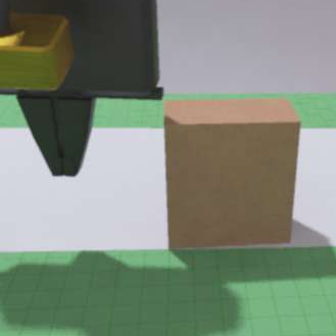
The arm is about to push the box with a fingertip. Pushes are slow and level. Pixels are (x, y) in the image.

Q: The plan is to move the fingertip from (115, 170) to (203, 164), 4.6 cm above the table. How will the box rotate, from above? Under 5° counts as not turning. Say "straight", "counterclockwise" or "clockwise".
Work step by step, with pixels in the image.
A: In the image, it goes mostly right.
The center of mass is at (228, 173).
The push's line passes above the center of mass.
Pushing right, above the center of mass, turns it clockwise.
Answer: clockwise
